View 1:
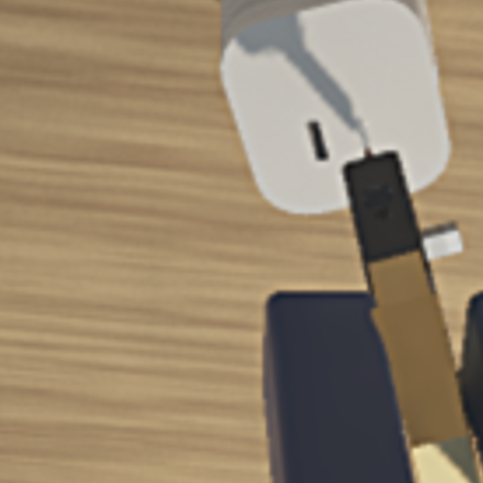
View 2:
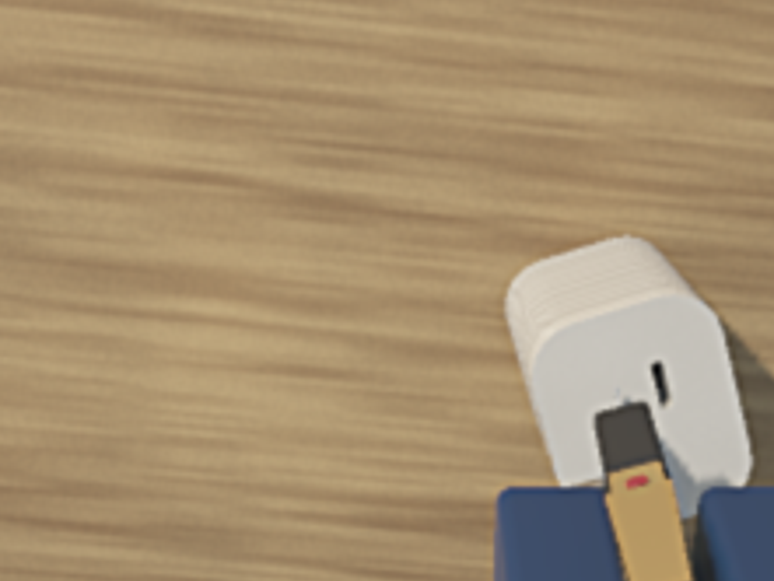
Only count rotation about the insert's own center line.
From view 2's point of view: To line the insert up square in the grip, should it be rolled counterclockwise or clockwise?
Clockwise
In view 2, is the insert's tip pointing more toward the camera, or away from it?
Away
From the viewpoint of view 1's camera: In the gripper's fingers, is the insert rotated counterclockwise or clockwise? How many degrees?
17° counterclockwise
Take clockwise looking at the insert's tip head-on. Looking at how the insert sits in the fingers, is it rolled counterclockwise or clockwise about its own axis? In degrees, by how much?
17° clockwise
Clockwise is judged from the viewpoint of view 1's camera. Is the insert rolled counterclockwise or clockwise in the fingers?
Counterclockwise
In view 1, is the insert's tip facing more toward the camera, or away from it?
Away
